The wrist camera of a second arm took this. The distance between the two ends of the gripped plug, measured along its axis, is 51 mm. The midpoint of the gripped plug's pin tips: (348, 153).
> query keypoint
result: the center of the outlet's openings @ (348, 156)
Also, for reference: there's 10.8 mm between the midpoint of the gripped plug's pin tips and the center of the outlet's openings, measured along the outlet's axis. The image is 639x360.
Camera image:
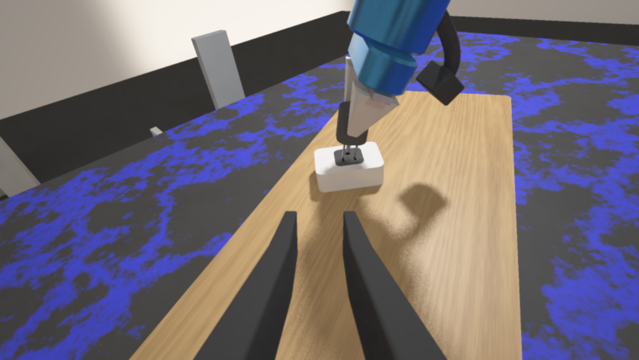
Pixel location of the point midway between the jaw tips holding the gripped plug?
(349, 126)
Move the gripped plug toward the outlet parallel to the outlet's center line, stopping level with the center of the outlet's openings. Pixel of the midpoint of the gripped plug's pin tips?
(349, 162)
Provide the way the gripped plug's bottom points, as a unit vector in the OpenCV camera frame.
[-0.07, 0.80, 0.60]
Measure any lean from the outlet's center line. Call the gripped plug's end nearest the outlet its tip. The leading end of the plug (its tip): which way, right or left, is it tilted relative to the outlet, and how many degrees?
Left, 11.0°
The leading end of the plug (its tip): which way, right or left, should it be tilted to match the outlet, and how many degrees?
Right, 11.0°
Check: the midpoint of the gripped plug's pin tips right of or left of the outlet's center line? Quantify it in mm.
0 mm
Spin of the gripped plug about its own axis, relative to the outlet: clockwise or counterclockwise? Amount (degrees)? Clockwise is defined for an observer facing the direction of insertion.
Unclear from this view: somewhere between 24.0° clockwise and 4.0° counterclockwise. I'd look again from closer, or from another side.
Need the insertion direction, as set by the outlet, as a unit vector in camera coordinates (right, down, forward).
[0.13, 0.79, 0.60]
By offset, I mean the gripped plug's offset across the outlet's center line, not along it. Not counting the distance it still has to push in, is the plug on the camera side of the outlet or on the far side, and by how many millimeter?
On the camera side, 11 mm.
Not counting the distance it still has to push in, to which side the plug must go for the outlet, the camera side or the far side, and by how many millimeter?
To the far side, 11 mm.
